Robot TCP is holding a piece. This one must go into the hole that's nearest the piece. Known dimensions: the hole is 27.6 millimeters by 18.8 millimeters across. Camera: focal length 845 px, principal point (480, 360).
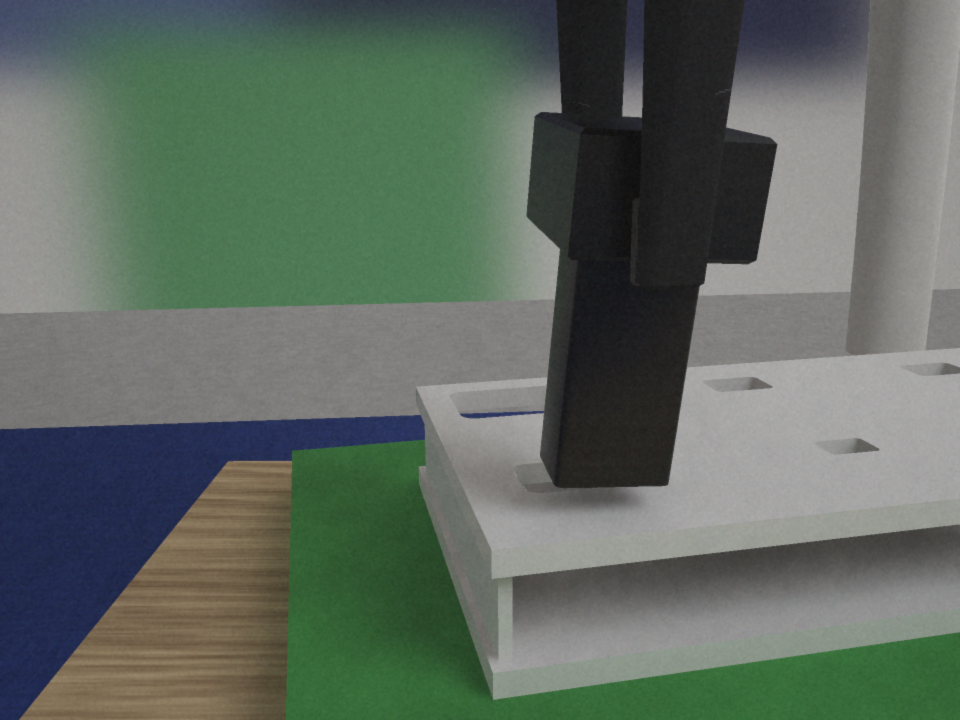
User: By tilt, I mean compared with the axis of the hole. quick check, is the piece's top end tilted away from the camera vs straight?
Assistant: no
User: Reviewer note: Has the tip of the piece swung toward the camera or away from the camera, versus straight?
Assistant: The tip has swung 5° away from the camera.
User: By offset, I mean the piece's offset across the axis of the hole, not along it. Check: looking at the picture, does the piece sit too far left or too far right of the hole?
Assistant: Too far right
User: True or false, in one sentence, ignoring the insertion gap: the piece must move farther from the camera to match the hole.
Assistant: True, it must move farther from the camera.
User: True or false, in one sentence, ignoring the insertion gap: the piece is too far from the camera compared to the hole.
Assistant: False, it is not too far from the camera.
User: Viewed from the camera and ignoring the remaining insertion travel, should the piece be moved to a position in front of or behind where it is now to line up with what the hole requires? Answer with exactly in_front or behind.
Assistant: behind
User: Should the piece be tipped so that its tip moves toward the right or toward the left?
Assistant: Its tip should move toward the right.
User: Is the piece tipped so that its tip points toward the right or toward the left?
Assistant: Its tip points toward the left.
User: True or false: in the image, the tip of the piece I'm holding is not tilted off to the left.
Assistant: False
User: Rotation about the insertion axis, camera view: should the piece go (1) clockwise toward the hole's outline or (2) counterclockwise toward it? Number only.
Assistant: 2
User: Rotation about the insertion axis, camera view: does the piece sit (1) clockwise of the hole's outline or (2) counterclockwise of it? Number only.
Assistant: 1
